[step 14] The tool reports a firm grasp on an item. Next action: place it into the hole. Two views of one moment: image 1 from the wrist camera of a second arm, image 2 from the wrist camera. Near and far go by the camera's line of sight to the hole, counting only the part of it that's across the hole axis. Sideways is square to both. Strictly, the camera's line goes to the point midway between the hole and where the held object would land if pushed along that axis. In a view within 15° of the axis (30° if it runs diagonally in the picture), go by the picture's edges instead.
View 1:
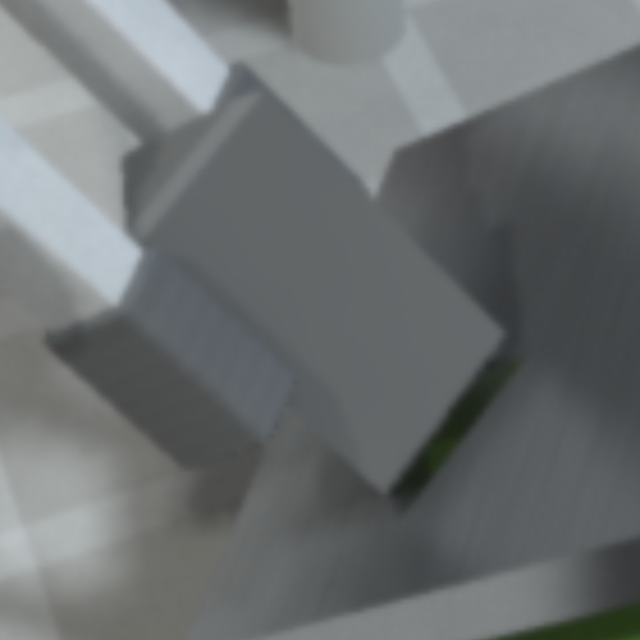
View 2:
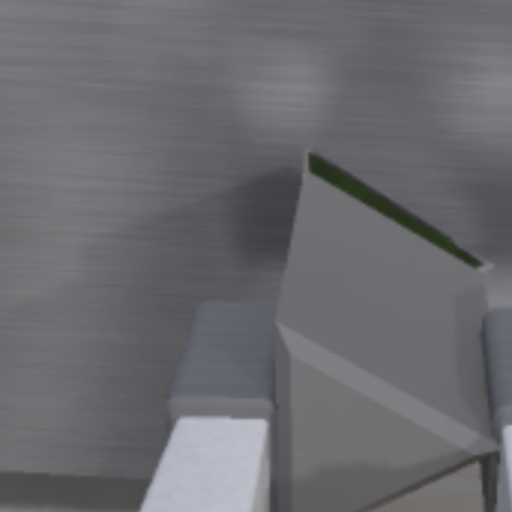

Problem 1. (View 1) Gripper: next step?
Roll the item 2° clockwise, as seen from its rear end. Then guide it straight in.
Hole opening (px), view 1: (434, 422)
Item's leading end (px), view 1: (423, 411)
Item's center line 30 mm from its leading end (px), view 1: (217, 214)
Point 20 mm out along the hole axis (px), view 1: (301, 293)
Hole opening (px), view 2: (365, 259)
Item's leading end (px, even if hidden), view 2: (365, 266)
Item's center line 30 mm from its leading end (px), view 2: (355, 406)
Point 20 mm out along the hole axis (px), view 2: (359, 343)
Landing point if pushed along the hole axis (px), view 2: (365, 260)
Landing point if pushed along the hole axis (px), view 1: (434, 422)
